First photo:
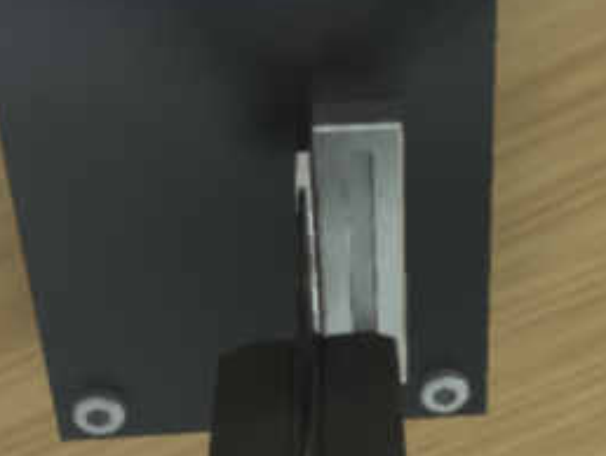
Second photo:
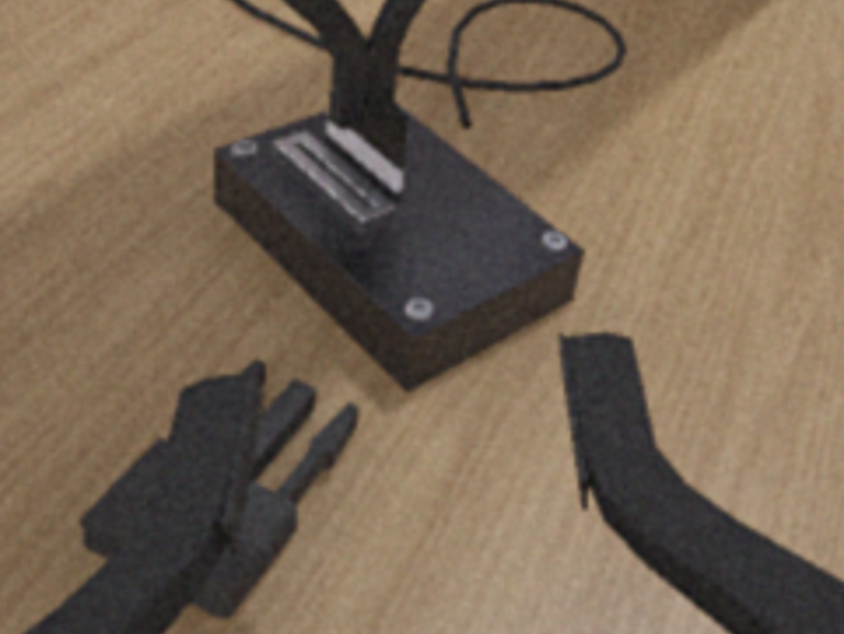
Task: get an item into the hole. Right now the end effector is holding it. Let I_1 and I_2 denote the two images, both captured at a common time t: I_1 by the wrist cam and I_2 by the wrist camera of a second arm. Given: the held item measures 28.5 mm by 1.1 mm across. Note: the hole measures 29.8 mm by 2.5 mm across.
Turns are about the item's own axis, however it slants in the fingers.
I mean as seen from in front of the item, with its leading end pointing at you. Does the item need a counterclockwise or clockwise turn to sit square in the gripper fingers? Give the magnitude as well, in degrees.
4 deg clockwise
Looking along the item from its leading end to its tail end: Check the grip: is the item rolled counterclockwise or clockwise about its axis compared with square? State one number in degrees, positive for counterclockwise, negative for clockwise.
4
